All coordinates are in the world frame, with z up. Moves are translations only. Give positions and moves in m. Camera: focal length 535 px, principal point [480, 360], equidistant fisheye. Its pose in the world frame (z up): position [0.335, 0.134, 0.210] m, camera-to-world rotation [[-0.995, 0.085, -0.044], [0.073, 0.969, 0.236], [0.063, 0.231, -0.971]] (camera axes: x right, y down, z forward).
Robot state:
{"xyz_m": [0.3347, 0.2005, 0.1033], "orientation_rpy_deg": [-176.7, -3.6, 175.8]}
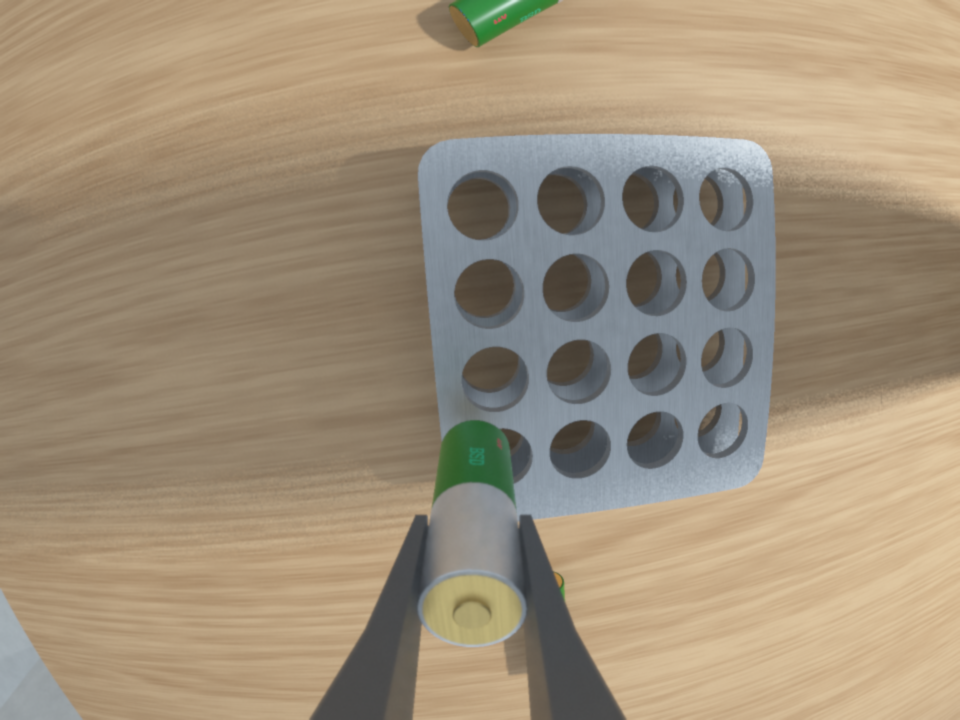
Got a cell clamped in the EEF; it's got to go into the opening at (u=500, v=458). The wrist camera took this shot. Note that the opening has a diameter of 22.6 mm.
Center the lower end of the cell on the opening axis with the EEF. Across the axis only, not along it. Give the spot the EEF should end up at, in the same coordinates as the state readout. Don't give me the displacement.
[0.3257, 0.2128, 0.1033]
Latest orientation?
[-176.7, -3.6, 175.8]
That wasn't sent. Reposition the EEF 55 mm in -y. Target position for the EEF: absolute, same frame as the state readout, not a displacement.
[0.3347, 0.1455, 0.1033]
